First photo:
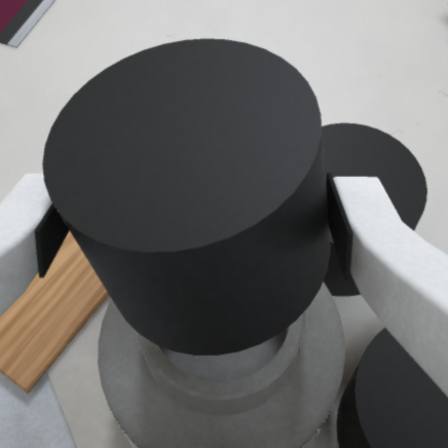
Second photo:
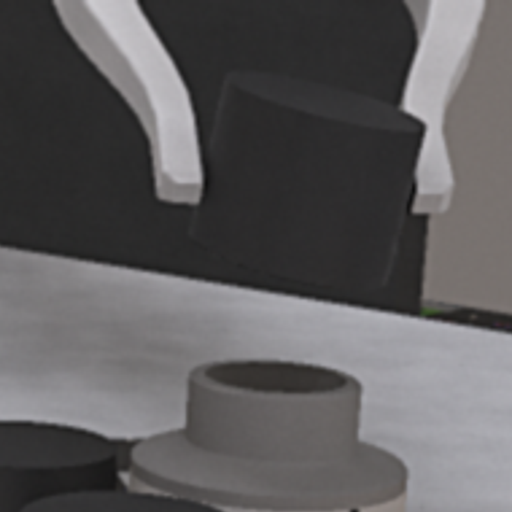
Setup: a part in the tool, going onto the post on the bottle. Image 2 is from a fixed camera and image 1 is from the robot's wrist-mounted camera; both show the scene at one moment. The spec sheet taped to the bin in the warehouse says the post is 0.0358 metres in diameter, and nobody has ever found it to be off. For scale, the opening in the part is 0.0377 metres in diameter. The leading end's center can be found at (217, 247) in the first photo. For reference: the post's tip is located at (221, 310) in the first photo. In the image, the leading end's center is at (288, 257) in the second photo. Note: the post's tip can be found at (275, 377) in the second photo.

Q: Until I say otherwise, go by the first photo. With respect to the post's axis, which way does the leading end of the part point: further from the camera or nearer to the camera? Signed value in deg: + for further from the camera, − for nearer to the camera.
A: -6

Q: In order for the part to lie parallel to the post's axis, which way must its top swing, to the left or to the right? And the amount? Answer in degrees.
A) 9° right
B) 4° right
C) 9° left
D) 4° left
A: A

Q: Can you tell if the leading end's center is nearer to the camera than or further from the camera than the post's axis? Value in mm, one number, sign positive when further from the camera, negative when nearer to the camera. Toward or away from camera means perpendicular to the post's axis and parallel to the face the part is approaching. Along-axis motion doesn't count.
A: 2.2

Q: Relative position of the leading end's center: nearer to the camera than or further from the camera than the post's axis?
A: Further
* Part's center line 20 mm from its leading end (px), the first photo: (196, 180)
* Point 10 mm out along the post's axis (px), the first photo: (220, 291)
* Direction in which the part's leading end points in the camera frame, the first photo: [0.14, 0.66, 0.74]
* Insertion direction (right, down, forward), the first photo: [-0.02, 0.60, 0.80]
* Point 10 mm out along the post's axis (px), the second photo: (279, 328)
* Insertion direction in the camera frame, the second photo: [-0.07, 0.95, 0.31]
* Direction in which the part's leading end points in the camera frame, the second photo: [-0.24, 0.90, 0.36]
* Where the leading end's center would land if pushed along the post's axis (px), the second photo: (279, 379)
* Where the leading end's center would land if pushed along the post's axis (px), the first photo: (219, 300)
